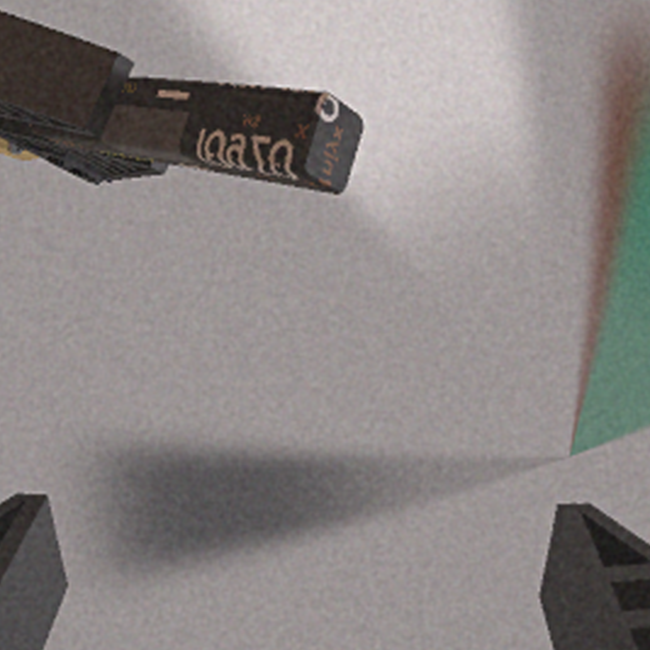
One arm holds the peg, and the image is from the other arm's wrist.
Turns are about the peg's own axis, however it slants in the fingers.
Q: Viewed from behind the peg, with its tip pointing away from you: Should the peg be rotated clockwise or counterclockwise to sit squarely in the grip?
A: counterclockwise
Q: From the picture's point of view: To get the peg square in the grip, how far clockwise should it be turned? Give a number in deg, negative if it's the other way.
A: 5
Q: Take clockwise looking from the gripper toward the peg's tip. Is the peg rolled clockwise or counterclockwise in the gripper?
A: clockwise
